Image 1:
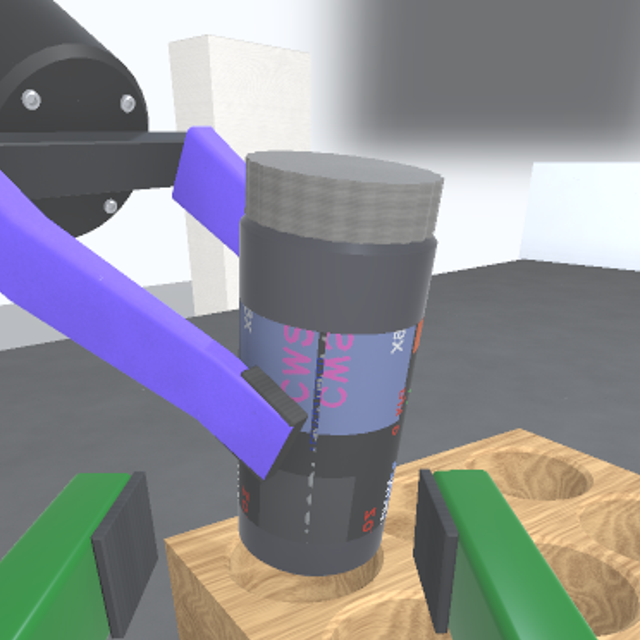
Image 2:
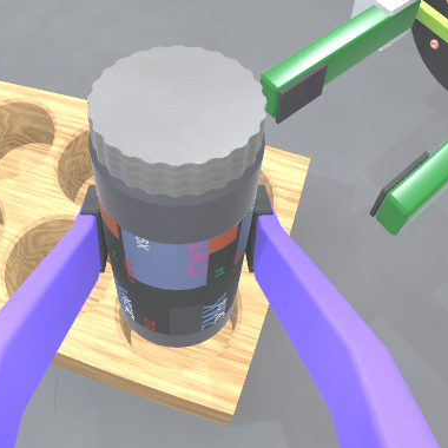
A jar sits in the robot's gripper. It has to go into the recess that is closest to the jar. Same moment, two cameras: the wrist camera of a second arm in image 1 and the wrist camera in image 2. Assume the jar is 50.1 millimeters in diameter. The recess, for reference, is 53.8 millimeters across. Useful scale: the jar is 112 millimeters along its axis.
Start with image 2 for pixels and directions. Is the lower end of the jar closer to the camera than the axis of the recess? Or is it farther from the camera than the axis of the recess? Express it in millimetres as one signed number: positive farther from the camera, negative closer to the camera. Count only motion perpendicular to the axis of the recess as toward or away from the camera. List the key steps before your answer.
Image 2: bottom at (176, 295), recess at (178, 308)
Image 1: bottom at (310, 531), recess at (304, 553)
Let g be the gap along the axis, d the offset away from image 2's camera, and s the offset to the right in image 2
s ≈ 0.3 mm
In image 2 it looks 5.8 mm out along the axis: 0.31 g + 0.95 d = 5.8
In image 1 it looks 7.4 mm out along the axis: 0.83 g - 0.28 d - 0.48 s = 7.4
Solving: g = 10.0 mm, d = 2.8 mm
Answer: 2.8
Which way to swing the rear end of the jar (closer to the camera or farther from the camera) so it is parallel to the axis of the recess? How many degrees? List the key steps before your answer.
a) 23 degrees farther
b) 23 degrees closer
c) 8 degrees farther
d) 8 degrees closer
If it were straight, the jar would be seen about 19° from end-on
It's seen about 27° from end-on
Its rear end leans 27 - 19 = 8° farther from the camera, so its bottom points closer to the camera
Answer: d
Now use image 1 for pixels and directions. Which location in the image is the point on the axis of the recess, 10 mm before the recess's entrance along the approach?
(303, 529)
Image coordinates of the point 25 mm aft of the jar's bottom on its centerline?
(316, 471)
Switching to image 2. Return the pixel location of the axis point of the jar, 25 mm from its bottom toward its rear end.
(176, 266)
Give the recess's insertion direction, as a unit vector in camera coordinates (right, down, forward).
[0.05, 0.45, 0.89]
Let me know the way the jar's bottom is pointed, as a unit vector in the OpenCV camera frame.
[0.00, 0.57, 0.82]
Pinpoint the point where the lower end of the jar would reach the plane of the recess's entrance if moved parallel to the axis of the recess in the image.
(177, 302)
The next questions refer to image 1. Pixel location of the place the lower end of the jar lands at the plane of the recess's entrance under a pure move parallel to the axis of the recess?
(310, 555)
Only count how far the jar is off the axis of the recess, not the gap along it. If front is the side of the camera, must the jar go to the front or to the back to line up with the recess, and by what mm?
To the back, 1.7 mm.
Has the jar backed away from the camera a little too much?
No
